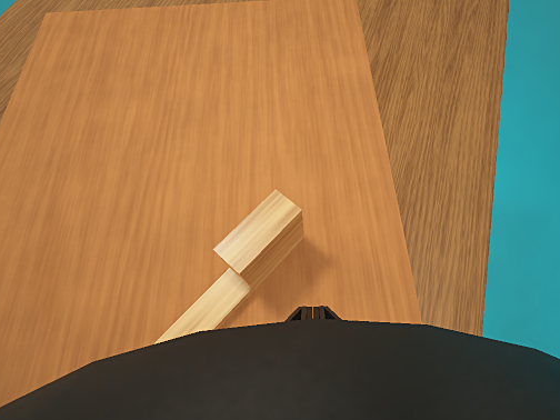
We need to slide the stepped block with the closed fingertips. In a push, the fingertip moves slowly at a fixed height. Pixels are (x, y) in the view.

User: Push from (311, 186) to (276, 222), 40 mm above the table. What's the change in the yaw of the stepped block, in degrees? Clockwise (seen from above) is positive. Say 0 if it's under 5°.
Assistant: 0
